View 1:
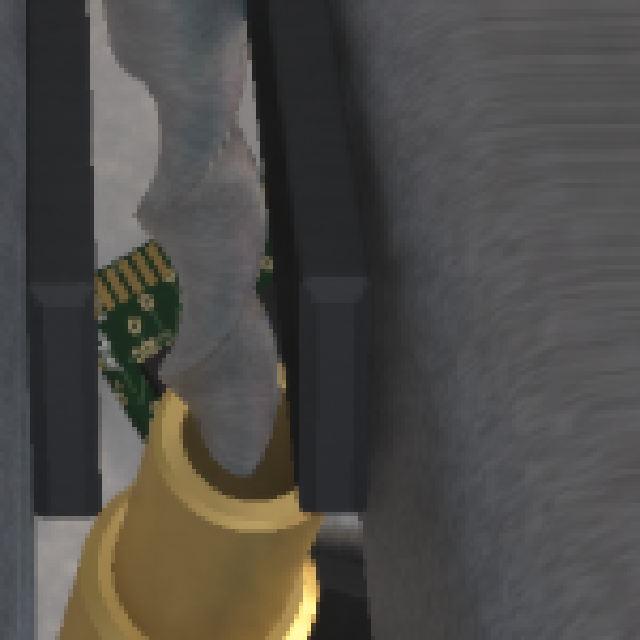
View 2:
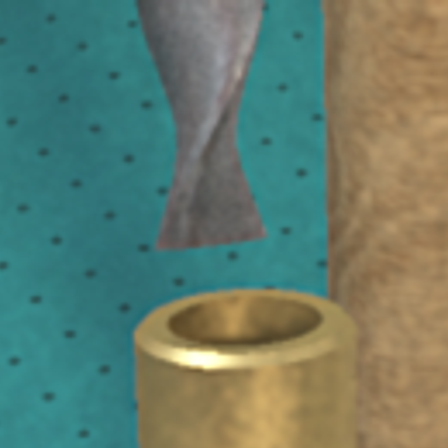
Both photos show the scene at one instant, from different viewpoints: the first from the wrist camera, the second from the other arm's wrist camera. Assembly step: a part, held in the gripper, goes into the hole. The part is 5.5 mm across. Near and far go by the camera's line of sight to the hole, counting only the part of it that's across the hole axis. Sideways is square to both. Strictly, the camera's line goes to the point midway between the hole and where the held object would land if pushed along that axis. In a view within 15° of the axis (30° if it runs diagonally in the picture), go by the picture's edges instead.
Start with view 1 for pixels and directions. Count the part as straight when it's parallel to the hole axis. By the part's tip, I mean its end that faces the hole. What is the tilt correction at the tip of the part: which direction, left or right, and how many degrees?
Left, 12°
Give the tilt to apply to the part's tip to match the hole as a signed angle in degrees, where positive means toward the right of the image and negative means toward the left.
-12°
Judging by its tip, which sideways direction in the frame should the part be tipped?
Left
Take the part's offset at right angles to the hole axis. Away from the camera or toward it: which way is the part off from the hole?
toward
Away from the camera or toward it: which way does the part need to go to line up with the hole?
away
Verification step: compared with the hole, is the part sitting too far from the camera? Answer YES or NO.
NO
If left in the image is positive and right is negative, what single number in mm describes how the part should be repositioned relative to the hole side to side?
-1.2 mm
